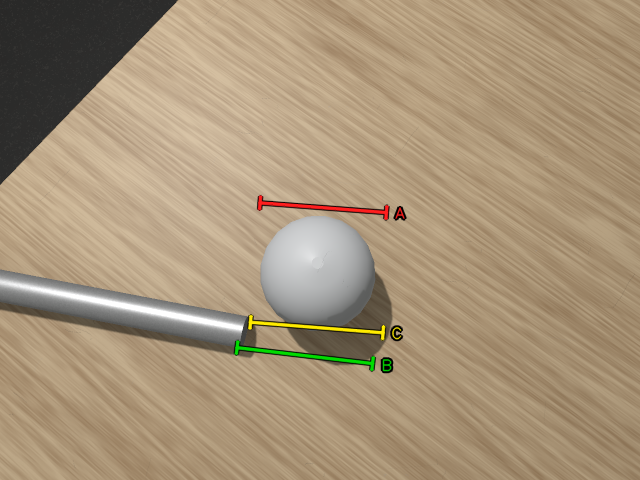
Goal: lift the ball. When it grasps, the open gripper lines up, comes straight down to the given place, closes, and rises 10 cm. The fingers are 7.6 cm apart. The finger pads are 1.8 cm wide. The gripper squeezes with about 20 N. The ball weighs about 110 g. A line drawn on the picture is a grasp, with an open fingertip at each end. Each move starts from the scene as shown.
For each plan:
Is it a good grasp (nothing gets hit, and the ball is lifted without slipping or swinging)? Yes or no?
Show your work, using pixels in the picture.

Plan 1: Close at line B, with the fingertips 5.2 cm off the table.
Open fingertips: [237, 347] and [372, 363]
Way in: clear.
Between the pads: nothing. They close 1.0 cm to the side of it.
Answer: No

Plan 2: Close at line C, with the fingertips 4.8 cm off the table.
Open fingertips: [250, 322] and [383, 332]
Way in: clear.
The fingers overlap it by 1.1 cm from their tips.
They meet a corner or a slope.
That's too steep for friction to hold.
Answer: No
